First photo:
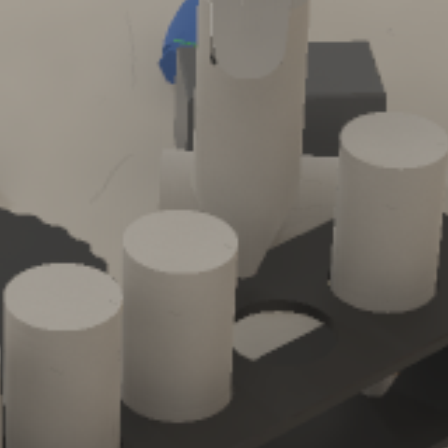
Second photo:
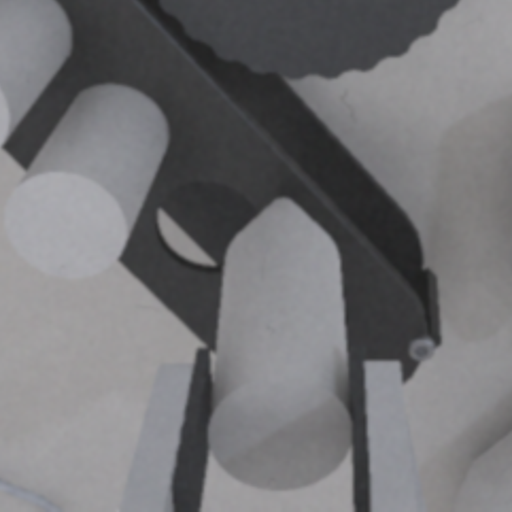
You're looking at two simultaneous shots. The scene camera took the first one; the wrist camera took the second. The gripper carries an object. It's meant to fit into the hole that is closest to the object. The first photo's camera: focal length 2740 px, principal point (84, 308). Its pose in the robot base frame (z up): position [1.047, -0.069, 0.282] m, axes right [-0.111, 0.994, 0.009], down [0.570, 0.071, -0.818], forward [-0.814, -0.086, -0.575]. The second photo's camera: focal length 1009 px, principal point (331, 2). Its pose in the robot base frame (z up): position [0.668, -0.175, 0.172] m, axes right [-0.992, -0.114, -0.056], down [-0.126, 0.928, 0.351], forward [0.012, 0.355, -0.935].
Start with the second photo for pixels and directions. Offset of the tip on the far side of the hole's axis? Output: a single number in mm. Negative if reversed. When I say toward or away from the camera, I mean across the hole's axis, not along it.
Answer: -8.9

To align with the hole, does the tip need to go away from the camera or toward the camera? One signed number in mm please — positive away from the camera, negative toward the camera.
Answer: +8.9

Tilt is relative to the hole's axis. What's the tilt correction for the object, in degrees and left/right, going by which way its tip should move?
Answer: 5.3° right

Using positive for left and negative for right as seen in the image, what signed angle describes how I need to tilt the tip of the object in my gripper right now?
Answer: -5.3°

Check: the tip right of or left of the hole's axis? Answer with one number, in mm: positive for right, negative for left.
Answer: +11.6

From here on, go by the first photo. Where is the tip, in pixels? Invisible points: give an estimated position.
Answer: (242, 271)

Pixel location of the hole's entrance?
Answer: (281, 332)

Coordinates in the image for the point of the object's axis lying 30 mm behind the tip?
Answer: (249, 106)

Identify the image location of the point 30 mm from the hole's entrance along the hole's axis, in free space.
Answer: (291, 175)

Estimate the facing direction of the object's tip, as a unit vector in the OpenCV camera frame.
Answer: [-0.01, 0.87, 0.49]

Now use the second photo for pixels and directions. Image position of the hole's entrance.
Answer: (208, 227)

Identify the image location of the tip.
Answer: (283, 209)

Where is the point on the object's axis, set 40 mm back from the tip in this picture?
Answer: (281, 377)

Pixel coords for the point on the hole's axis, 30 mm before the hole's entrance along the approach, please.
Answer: (172, 344)

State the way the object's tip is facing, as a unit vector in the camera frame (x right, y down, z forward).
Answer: [-0.04, -0.35, 0.93]

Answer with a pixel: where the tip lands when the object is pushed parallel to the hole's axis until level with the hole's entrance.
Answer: (284, 200)

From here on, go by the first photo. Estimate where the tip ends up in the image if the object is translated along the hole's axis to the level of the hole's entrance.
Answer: (241, 285)

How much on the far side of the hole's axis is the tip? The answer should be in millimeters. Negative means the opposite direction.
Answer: +12.8

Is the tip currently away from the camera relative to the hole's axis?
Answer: yes
